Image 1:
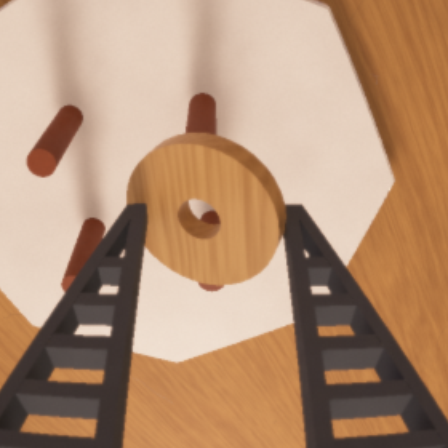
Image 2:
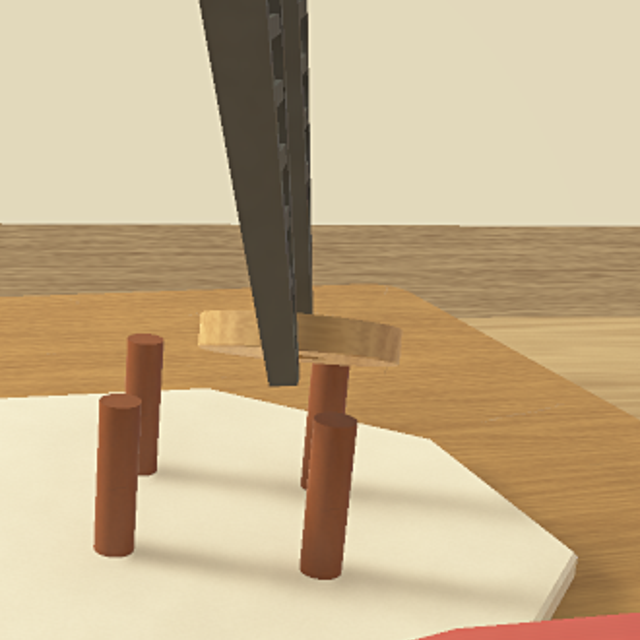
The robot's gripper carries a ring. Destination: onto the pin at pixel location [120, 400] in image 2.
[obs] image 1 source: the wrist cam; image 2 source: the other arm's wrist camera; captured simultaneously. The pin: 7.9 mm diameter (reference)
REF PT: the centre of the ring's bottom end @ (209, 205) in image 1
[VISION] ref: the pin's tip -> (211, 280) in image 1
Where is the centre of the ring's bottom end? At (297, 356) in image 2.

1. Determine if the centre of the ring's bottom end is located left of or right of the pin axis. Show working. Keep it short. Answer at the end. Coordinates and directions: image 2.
Leading end at (297, 356), pin at (120, 400)
Gap along the axis ≈ 12.0 mm
Pushed straight on, it lands at (291, 419)
Its miss has a component of 171.9 px right
Scale that way ≈ 5.48 px/mm
Offset = 171.9 / 5.48 = 31.4 mm
Answer: right
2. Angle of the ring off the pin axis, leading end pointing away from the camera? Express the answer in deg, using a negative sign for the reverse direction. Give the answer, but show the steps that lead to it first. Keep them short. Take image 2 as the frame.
If it were straight, the ring would be seen about 72° from end-on
It's seen about 93° from end-on
Its rear end leans 93 - 72 = 21° away from the camera, so its leading end points toward the camera
Answer: -21
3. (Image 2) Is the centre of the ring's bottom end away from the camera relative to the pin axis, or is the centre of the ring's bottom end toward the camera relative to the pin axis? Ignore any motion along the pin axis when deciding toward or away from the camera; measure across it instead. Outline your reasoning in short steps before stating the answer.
Image 2: leading end at (297, 356), pin at (120, 400)
Image 1: leading end at (209, 205), pin at (211, 280)
Let g be the gap along the axis, d the offset away from image 2's camera, and s the offset to the right in image 2
s ≈ 31.4 mm
In image 2 it looks 9.3 mm out along the axis: 0.94 g + 0.34 d - 0.02 s = 9.3
In image 1 it looks -0.7 mm across the axis (right is positive): -0.99 d - 0.13 s = -0.7
Solving: g = 11.8 mm, d = -3.4 mm
Answer: toward
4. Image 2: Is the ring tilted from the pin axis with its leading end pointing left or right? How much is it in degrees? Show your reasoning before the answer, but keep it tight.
Leading end at (297, 356)
10 mm back along its center line: (302, 300)
If it were straight, that would be at (302, 302)
The difference has a component of 1.6 px right
At about 5.72 px/mm, that's 1.6 / 5.72 = 0.3 mm
Its rear end leans asin(0.3 / 10) = 2° that way, so its leading end points left
Answer: left, 2°
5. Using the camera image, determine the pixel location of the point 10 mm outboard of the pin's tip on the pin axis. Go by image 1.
(211, 305)
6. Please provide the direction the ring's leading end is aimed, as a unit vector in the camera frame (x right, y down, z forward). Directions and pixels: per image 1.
[0.36, -0.52, 0.77]
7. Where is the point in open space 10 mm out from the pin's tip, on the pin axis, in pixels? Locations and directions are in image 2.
(122, 349)
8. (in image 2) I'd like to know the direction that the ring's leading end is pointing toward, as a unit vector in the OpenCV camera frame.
[-0.10, 0.99, -0.04]
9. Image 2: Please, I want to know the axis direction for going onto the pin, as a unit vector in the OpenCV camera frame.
[-0.03, 0.95, 0.32]
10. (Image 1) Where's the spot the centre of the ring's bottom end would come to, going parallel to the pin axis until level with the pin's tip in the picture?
(209, 179)
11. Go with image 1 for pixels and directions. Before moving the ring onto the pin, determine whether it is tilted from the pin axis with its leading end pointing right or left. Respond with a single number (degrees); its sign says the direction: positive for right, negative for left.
21
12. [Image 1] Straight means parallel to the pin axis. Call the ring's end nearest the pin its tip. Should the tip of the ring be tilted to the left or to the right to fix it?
The tip should be tilted to the left.
